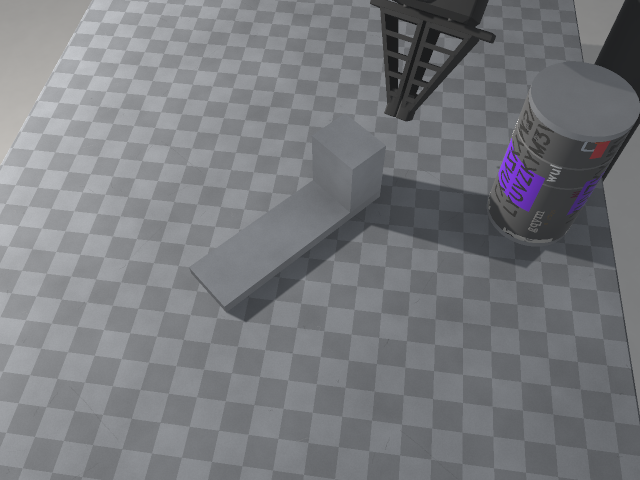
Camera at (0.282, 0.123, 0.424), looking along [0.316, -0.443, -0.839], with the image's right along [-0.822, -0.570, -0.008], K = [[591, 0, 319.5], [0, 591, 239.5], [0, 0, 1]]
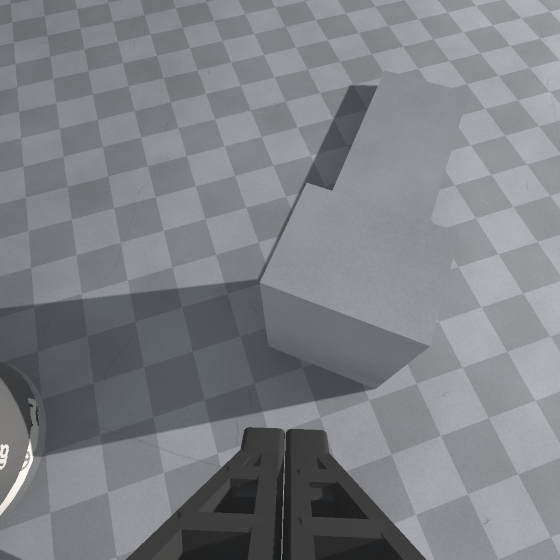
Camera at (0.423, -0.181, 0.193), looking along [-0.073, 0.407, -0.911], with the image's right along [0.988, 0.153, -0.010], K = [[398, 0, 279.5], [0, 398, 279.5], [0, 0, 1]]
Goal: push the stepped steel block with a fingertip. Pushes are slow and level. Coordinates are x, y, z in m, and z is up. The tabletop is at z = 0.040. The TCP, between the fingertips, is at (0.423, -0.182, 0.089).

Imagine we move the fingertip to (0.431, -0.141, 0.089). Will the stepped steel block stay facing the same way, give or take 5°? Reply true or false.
true

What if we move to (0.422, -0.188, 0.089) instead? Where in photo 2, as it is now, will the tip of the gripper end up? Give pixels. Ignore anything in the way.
(276, 492)
